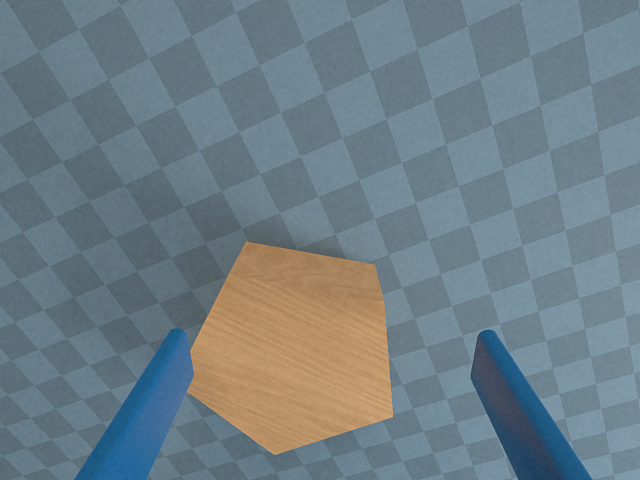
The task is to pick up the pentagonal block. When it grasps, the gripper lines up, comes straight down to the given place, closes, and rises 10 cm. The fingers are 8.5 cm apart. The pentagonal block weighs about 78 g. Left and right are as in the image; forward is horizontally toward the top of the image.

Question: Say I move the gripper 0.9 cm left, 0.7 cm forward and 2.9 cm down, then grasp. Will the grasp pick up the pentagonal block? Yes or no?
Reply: Yes
